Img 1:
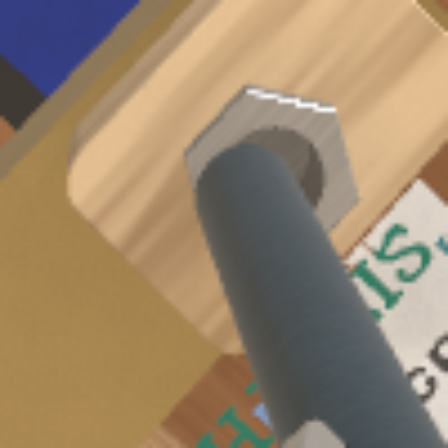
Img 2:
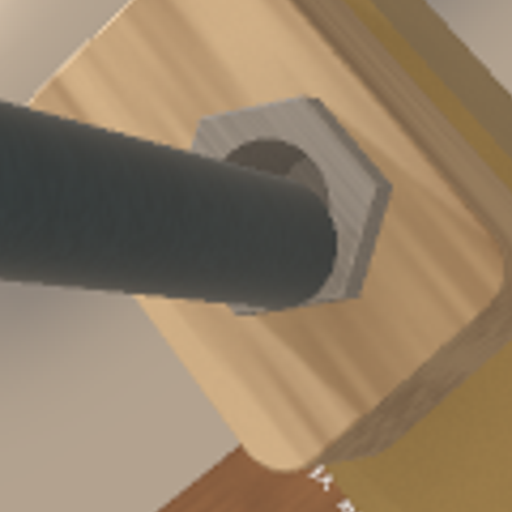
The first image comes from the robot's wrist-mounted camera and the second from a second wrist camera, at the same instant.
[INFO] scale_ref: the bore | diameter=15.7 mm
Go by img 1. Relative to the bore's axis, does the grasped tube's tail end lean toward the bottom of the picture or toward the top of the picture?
down
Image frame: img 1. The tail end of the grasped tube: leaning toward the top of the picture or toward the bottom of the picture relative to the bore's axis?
down
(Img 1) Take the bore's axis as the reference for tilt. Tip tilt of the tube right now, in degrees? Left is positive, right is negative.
+2.4°
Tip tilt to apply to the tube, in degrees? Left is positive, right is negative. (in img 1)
-2.4°
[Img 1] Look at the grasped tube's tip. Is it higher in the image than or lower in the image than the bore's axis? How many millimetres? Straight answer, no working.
lower, 2 mm
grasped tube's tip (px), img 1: [245, 196]
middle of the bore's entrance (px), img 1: [273, 179]
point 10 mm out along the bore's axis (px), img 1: [278, 193]
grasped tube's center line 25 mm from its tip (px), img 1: [265, 240]
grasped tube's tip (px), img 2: [274, 242]
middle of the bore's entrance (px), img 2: [268, 204]
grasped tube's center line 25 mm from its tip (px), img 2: [199, 227]
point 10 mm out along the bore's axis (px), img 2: [236, 201]
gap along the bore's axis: 2 mm
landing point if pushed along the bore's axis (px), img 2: [280, 242]
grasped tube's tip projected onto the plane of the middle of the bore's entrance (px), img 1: [244, 193]
